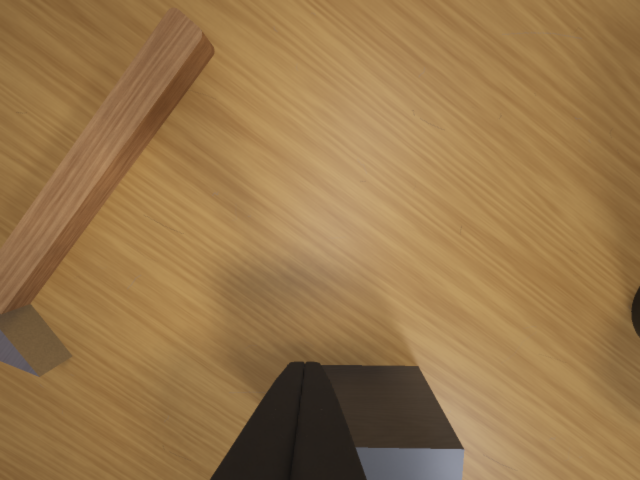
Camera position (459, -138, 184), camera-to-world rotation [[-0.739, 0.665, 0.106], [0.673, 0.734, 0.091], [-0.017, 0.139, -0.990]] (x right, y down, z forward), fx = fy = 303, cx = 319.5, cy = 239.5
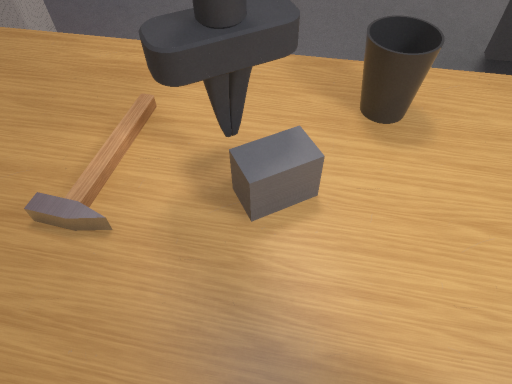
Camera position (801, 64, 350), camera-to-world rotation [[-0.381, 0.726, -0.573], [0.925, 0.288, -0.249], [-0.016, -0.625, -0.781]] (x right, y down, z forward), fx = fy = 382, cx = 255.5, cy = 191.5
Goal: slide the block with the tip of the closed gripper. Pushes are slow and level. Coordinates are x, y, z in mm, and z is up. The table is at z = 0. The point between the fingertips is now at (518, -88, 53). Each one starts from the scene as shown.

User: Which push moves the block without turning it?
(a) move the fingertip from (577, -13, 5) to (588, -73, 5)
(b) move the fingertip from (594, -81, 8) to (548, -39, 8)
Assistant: (b)
